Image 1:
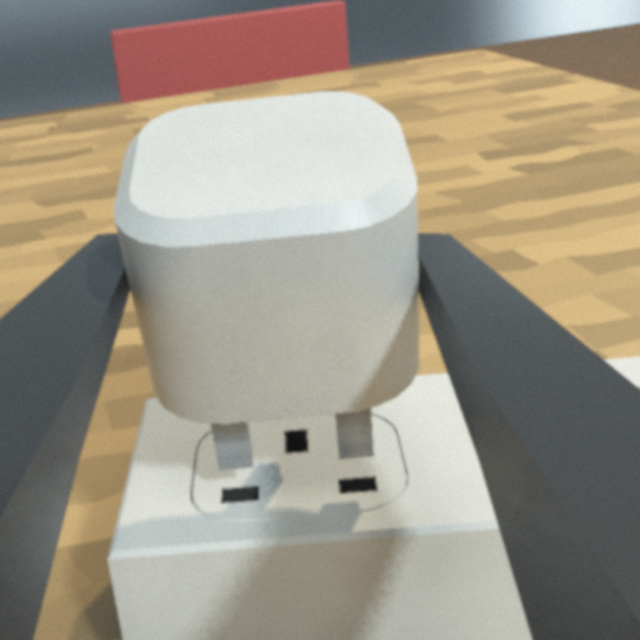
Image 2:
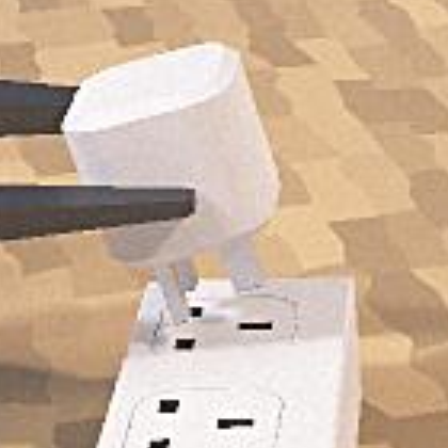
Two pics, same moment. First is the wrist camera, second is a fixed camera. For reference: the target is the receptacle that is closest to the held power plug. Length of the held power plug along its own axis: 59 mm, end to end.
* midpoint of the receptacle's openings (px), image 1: (297, 461)
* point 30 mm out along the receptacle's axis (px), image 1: (283, 322)
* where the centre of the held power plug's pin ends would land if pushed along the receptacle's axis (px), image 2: (225, 327)
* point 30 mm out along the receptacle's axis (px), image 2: (216, 217)
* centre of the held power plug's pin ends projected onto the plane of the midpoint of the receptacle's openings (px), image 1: (297, 462)
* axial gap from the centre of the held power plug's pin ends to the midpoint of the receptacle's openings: 9.2 mm
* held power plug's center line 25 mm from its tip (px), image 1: (281, 319)
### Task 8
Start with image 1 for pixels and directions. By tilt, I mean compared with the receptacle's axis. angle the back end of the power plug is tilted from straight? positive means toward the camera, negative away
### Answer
+13°
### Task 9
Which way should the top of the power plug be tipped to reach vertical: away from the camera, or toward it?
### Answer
away
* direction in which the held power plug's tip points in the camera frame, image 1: [0.10, 0.82, 0.56]
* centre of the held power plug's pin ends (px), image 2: (222, 294)
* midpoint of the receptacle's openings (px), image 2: (226, 327)
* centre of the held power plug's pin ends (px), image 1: (293, 421)
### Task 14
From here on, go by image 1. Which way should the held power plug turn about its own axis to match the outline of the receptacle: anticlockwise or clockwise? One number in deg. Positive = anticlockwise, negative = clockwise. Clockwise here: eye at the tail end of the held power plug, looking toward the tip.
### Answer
0
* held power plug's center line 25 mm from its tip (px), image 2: (191, 205)
